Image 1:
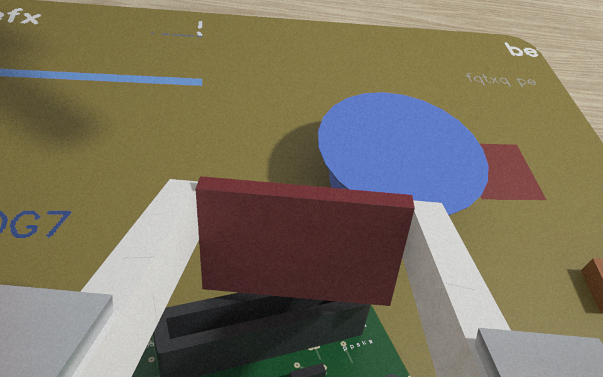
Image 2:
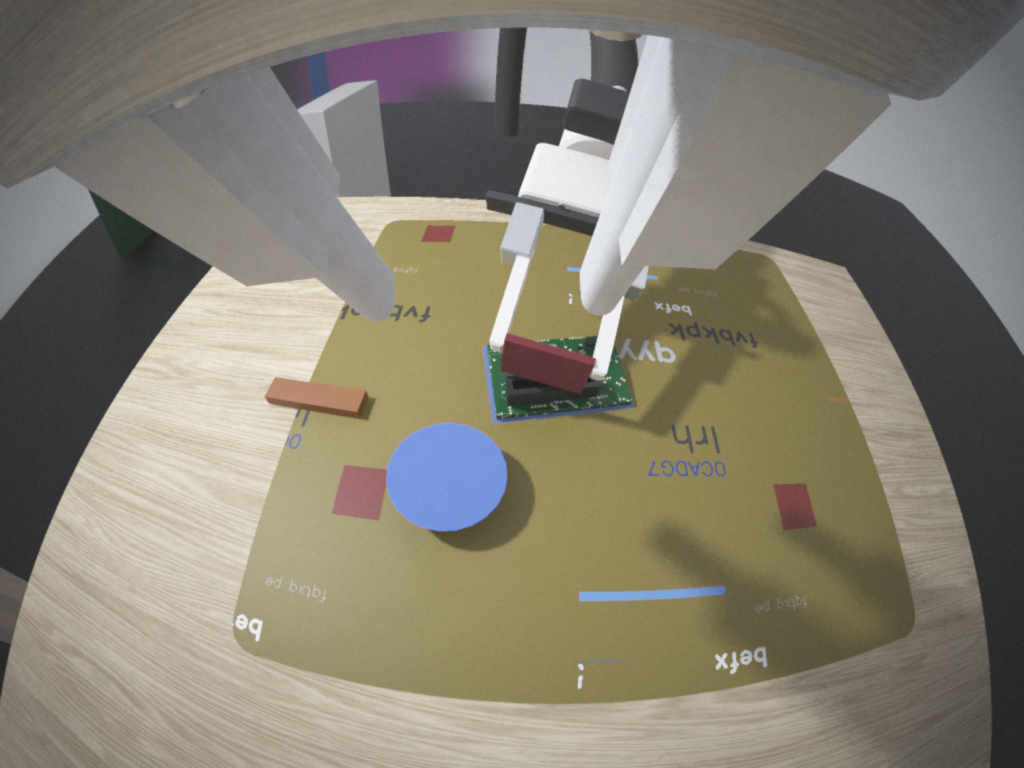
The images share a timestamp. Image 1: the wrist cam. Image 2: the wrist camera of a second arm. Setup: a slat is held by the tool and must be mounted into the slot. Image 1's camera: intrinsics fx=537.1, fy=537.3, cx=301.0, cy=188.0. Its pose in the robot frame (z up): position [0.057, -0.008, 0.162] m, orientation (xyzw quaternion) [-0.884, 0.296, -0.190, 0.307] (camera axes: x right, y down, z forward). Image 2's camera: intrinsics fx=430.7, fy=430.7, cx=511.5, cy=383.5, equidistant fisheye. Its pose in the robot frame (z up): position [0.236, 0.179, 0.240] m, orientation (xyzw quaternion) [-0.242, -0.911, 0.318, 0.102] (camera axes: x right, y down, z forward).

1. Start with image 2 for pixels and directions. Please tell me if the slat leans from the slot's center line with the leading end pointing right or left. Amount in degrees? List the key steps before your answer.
Leading end at [541, 379]
30 mm back along its center line: [548, 354]
If it were straight, that would be at [547, 352]
The difference has a component of 2.1 px right
At about 1.71 px/mm, that's 2.1 / 1.71 = 1.2 mm
Its back end leans asin(1.2 / 30) = 2° that way, so its leading end points left
=> left, 2°

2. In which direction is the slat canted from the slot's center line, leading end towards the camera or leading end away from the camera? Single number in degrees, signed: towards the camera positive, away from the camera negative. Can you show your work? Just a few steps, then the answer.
If it were straight, the slat would be seen about 32° from end-on
It's seen about 29° from end-on
Its back end leans 32 - 29 = 3° towards the camera, so its leading end points away from the camera
=> -3

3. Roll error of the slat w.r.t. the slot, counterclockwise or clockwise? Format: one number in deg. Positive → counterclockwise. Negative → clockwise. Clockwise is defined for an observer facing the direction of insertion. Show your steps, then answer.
Across its leading end, its midline runs from [501, 367] to [581, 390]
Matched to the slot, that would run from [499, 382] to [581, 375]
So it's rolled about 23° clockwise
=> -23

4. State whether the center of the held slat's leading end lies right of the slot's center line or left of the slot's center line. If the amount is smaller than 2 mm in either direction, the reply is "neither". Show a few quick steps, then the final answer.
Leading end at [541, 379], slot at [554, 381]
Gap along the axis ≈ 4.3 mm
Pushed straight in, it lands at [540, 382]
Its miss has a component of 13.0 px left
Scale that way ≈ 1.53 px/mm
Offset = 13.0 / 1.53 = 8.5 mm
=> left

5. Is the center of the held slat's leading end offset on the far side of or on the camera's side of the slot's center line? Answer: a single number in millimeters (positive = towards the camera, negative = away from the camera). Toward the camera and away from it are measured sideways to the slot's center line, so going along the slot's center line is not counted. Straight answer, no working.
3.5

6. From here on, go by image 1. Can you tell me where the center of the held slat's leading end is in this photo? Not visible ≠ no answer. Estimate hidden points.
[296, 291]

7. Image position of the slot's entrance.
[265, 307]

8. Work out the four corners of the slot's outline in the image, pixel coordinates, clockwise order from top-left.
[165, 318], [347, 279], [356, 296], [169, 339]

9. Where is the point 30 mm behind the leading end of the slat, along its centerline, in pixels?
[303, 211]

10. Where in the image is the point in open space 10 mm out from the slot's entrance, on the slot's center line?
[267, 284]

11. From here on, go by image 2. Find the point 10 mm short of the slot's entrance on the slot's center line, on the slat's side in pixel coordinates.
[556, 373]

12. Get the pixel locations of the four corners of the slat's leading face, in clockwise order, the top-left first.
[502, 364], [582, 387], [580, 393], [500, 371]

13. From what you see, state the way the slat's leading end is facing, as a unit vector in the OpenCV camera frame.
[-0.09, 0.46, 0.88]

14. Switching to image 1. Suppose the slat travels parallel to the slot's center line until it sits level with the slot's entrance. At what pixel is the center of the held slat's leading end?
[295, 300]

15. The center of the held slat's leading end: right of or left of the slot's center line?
right

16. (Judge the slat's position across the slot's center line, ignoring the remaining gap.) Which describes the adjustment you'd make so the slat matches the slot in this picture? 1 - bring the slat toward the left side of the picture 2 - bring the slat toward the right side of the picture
1

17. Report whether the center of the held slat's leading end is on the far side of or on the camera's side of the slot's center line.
far side
